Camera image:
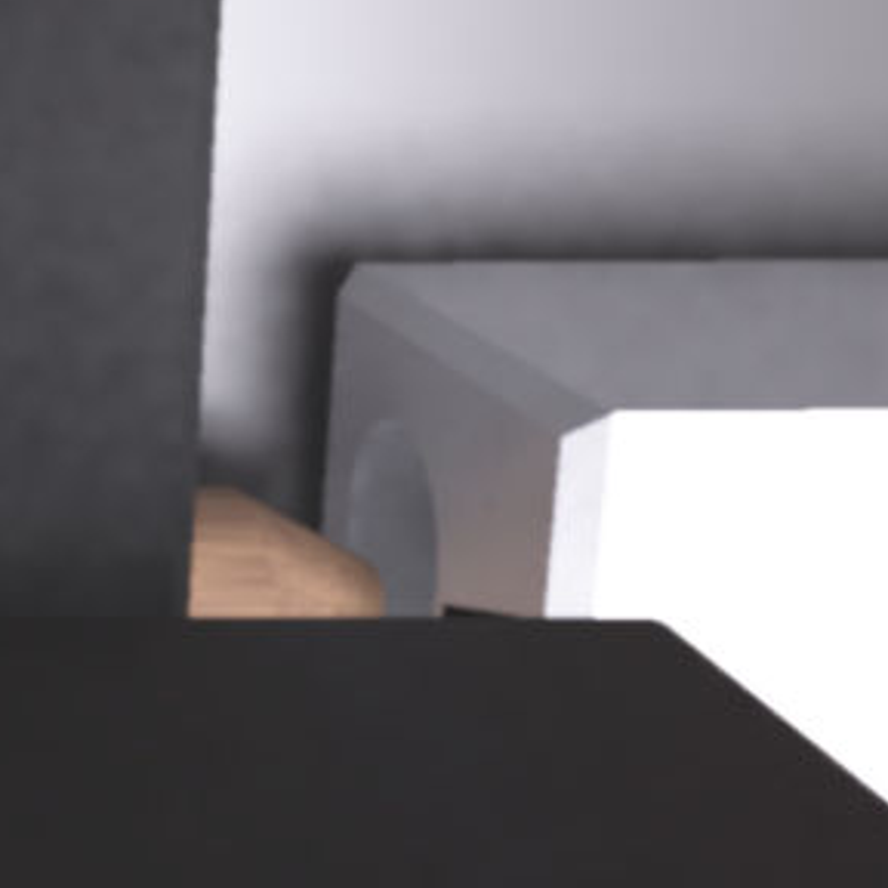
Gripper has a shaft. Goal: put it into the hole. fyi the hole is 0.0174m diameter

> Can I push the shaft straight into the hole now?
No. Move the shaft 5 mm up in the image and 2 mm towards the camera. Then push it straight in.
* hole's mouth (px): (390, 541)
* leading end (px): (367, 605)
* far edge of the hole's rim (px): (349, 543)
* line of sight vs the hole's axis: 70°
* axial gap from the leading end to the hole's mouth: 1 mm
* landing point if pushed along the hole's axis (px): (385, 605)
